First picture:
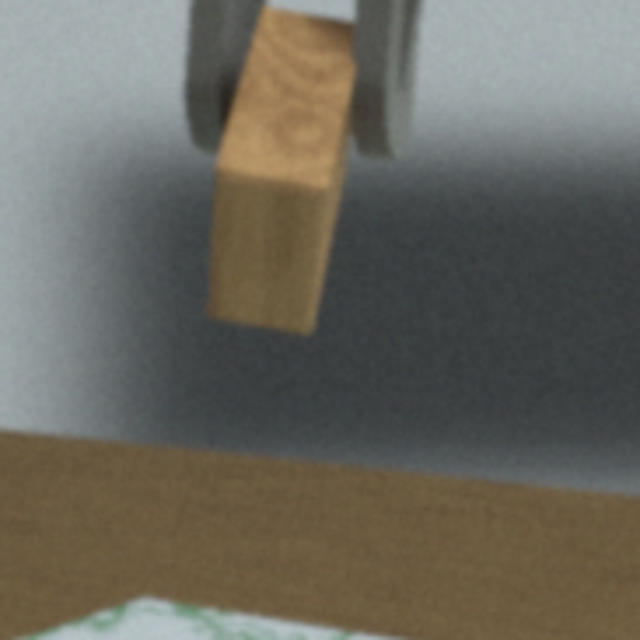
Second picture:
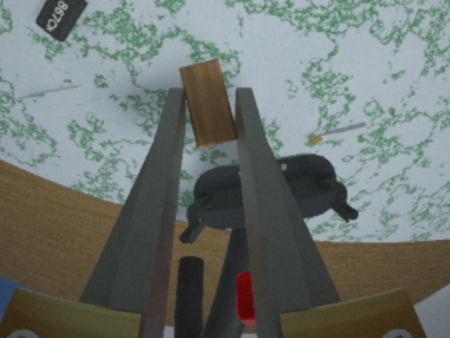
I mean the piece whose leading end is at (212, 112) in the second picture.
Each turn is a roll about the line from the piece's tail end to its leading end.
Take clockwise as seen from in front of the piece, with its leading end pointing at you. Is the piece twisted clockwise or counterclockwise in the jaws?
clockwise
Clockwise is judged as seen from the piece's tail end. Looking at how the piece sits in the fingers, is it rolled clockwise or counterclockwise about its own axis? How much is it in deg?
counterclockwise, 13.4 degrees
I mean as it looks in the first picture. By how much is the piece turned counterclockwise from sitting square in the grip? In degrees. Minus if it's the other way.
-13.4
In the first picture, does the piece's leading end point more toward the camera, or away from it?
toward
